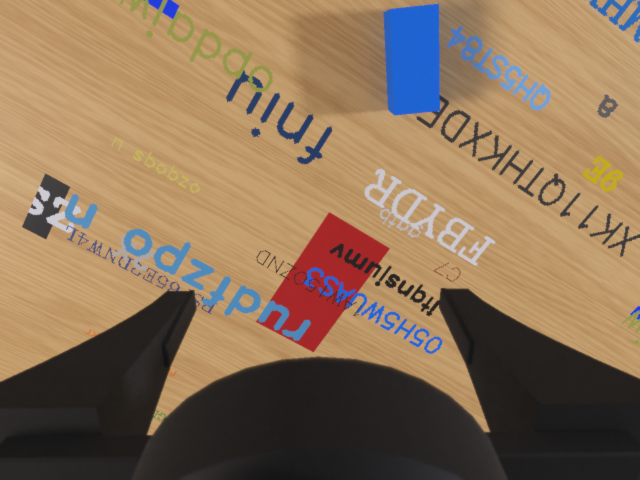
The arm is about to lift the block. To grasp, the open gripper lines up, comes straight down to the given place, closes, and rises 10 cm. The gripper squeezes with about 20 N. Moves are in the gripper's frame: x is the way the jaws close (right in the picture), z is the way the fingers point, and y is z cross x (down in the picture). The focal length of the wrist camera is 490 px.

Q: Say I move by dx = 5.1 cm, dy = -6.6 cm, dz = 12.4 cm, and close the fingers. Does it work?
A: No
